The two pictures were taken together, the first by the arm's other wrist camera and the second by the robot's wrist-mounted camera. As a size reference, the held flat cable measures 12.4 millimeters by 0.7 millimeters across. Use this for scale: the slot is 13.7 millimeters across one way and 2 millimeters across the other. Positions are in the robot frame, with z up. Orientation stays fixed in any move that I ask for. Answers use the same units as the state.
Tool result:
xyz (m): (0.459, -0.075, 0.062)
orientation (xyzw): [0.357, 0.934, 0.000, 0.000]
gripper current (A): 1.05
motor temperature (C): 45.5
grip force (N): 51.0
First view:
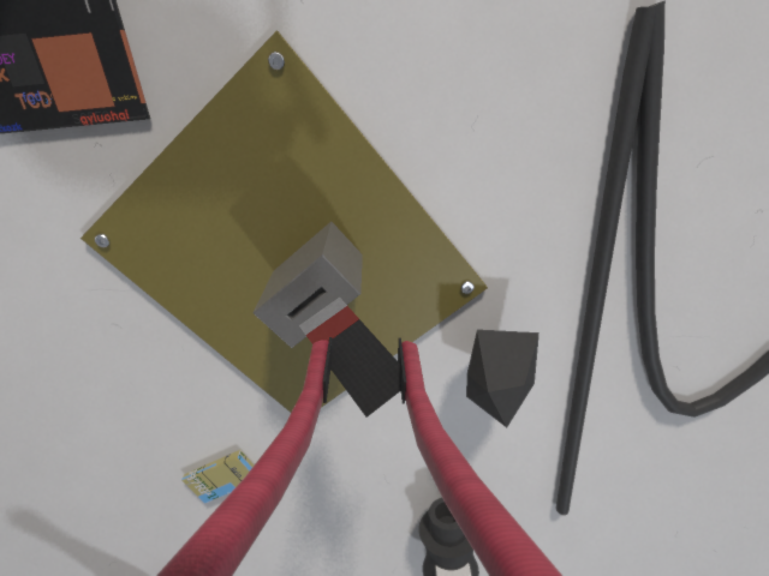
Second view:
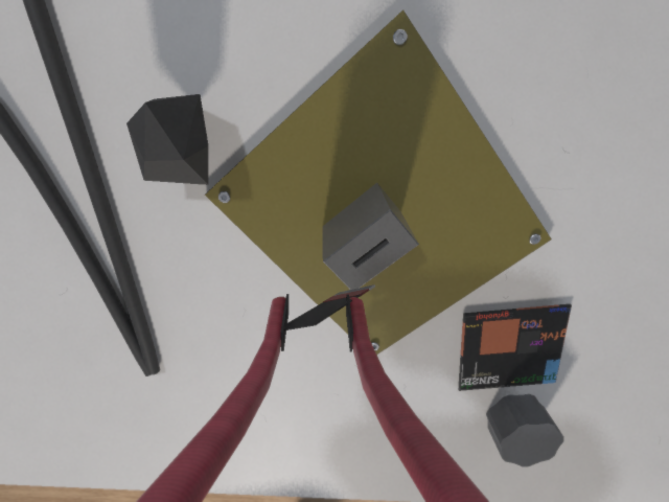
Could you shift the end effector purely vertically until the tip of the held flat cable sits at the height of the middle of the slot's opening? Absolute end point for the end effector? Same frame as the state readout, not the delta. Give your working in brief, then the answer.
Now at (0.459, -0.075, 0.062)
Move by (0.000, 0.000, -0.014)
x: 0.459 + 0.000 = 0.459
y: -0.075 + 0.000 = -0.075
z: 0.062 - 0.014 = 0.048
Answer: (0.459, -0.075, 0.048)
